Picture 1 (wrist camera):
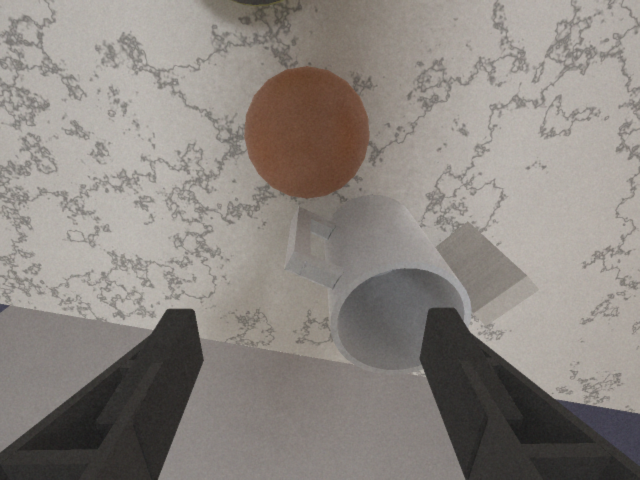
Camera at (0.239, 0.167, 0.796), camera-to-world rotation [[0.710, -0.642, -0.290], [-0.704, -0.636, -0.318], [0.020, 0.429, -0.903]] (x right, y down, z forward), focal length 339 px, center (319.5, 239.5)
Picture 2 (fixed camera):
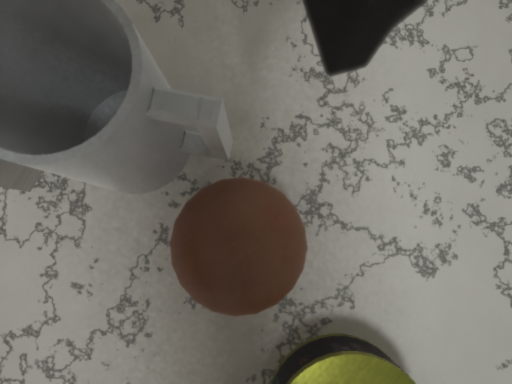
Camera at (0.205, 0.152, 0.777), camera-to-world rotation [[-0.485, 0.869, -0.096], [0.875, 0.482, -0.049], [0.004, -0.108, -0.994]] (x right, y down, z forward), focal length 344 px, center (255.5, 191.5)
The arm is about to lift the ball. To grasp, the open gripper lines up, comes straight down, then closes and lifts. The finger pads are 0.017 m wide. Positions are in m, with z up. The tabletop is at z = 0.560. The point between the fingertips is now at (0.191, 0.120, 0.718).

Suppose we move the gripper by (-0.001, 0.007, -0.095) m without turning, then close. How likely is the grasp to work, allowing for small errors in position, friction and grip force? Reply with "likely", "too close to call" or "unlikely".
unlikely

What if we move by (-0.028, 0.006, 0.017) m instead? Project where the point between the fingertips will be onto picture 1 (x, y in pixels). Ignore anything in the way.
(222, 425)

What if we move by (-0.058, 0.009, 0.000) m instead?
(170, 417)
